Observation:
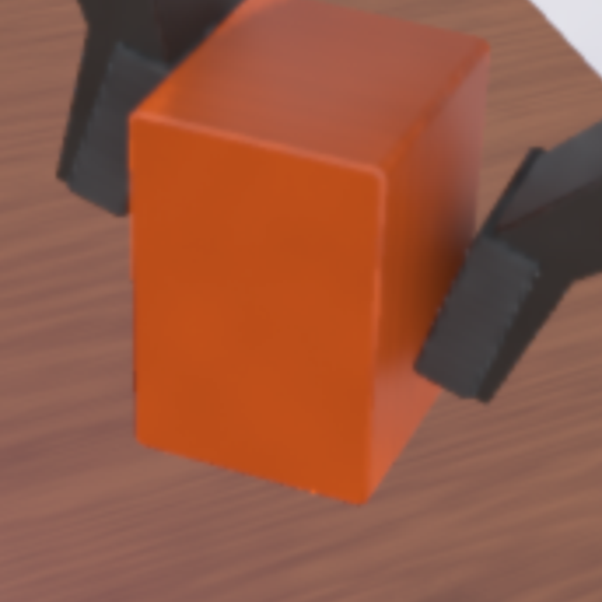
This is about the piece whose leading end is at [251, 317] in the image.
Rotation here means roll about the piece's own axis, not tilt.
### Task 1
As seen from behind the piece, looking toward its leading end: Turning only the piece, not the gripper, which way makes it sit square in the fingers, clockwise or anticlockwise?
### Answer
anticlockwise

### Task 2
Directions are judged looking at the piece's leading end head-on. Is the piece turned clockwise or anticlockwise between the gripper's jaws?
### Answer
anticlockwise

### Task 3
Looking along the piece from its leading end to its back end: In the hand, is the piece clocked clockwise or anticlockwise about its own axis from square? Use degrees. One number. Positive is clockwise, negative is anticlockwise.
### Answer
-18.1

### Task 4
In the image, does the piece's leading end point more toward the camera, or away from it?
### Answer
toward

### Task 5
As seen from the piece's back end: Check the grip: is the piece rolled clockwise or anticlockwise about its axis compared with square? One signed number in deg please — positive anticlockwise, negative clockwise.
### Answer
-18.1
